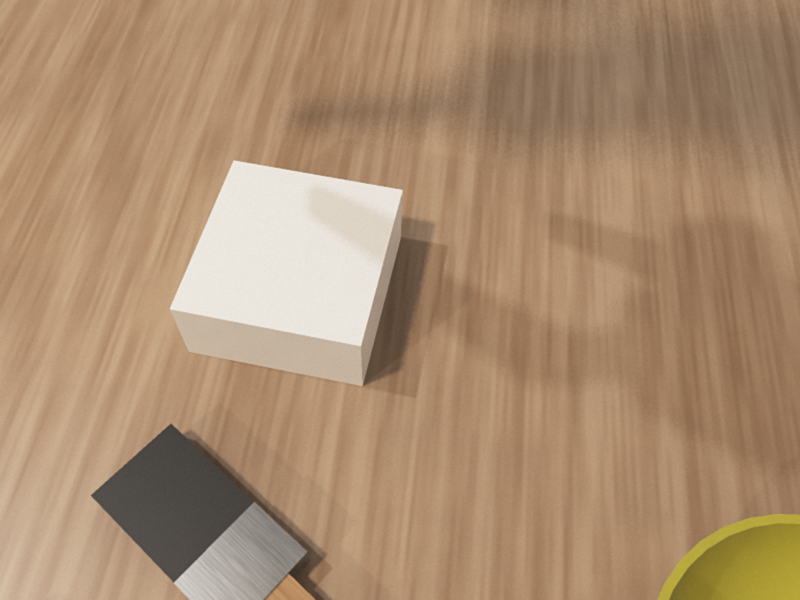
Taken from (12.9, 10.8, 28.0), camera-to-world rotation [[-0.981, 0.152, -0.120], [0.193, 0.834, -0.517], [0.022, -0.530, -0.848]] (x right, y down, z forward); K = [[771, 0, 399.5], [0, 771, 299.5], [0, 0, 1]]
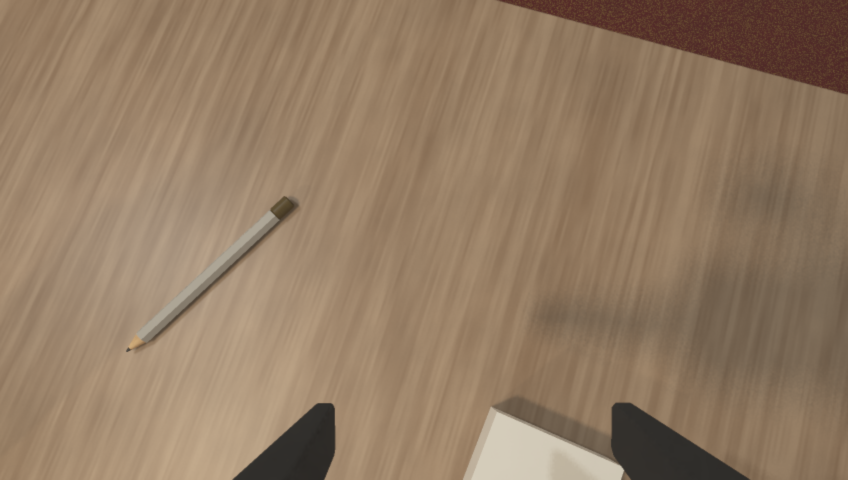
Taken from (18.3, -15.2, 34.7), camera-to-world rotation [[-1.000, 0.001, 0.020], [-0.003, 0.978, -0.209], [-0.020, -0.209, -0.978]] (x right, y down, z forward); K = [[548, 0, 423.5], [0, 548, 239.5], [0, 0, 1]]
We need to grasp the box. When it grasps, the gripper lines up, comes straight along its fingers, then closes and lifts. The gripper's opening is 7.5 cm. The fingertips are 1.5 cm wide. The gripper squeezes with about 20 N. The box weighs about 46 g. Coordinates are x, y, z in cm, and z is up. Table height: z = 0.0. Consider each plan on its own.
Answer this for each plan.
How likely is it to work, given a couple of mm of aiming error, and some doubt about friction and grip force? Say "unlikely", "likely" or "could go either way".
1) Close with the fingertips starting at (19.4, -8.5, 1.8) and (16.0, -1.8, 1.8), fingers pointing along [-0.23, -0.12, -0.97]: unlikely
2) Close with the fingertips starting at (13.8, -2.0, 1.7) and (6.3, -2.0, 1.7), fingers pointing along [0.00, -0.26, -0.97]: unlikely
